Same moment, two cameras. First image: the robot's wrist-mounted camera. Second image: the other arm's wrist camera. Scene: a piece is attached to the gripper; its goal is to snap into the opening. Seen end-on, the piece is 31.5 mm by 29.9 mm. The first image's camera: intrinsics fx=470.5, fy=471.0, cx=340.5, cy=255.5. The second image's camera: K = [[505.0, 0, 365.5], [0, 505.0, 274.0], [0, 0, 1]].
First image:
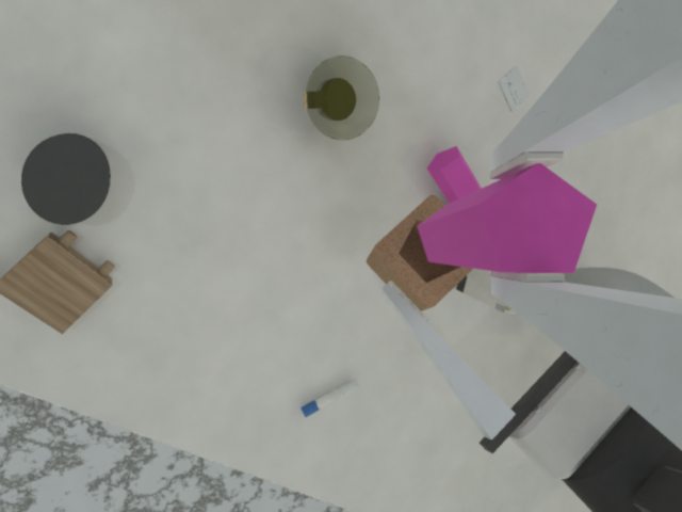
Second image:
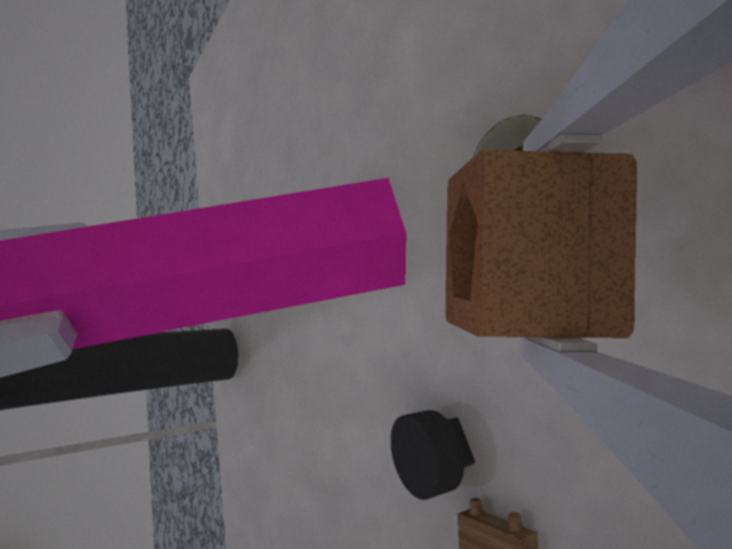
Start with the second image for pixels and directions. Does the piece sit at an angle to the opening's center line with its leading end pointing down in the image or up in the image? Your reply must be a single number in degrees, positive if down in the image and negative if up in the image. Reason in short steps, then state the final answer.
Leading end at [393, 231]
50 mm back along its center line: [224, 261]
If it were straight, that would be at [224, 228]
The difference has a component of 32.9 px down in the image
At about 3.44 px/mm, that's 32.9 / 3.44 = 9.6 mm
Its back end leans asin(9.6 / 50) = 11° that way, so its leading end points up in the image
Answer: -11
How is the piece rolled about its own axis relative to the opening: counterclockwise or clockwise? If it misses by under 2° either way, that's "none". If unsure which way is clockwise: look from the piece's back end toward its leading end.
clockwise
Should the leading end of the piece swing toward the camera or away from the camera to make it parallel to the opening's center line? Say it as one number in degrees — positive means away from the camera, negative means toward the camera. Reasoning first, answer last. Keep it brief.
If it were straight, the piece would be seen about 85° from end-on
It's seen about 78° from end-on
Its back end leans 85 - 78 = 7° toward the camera, so its leading end points away from the camera
Answer: -7
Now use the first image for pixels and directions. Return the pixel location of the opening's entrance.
[431, 249]
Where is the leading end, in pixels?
[447, 235]
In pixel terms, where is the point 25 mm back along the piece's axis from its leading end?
[458, 234]
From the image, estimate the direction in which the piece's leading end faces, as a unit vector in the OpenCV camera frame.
[0.02, -0.01, 1.00]
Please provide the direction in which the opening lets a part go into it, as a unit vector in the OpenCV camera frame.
[-0.06, 0.19, 0.98]
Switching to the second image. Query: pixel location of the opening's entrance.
[461, 247]
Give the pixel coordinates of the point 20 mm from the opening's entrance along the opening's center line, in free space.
[395, 246]
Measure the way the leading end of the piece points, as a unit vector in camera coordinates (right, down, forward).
[0.97, -0.18, 0.14]
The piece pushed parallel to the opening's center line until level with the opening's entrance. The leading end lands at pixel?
[461, 232]
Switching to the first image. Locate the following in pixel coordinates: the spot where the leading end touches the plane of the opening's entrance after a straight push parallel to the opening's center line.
[436, 244]
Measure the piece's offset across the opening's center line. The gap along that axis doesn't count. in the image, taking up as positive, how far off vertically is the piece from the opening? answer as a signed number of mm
+3.1 mm
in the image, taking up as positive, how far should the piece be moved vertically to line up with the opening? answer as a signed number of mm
-3.1 mm
